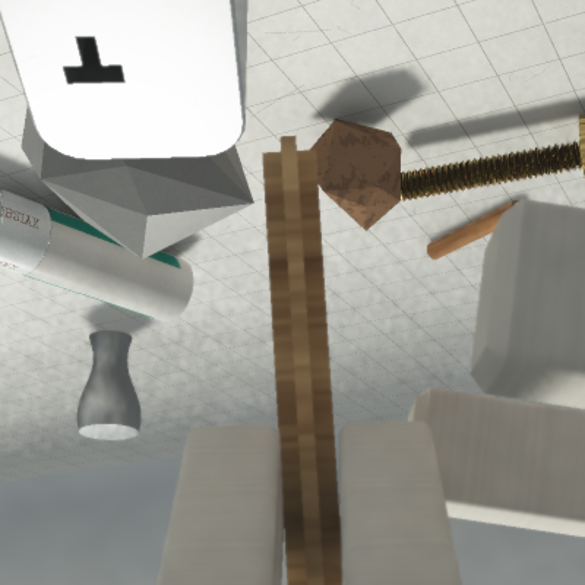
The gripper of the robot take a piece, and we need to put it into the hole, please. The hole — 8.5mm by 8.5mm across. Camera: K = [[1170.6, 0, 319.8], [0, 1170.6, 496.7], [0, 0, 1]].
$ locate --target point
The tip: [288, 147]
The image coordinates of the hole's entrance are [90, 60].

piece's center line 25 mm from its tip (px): [299, 315]
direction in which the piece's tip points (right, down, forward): [-0.06, -0.99, 0.13]
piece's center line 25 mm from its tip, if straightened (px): [289, 287]
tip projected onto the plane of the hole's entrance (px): [288, 115]

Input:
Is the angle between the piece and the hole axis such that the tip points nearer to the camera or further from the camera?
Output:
nearer

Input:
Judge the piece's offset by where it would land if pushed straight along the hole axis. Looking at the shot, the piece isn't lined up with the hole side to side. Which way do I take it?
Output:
Left

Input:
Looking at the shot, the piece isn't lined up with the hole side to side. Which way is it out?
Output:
Right

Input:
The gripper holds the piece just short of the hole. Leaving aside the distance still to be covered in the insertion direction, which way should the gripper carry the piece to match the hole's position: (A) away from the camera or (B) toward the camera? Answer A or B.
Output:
B

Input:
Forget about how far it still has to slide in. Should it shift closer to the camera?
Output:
Yes

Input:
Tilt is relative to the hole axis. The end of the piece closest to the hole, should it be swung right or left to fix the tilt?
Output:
It should be swung right.

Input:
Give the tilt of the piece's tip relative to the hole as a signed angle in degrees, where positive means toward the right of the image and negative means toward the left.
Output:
-5°
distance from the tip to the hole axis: 29 mm
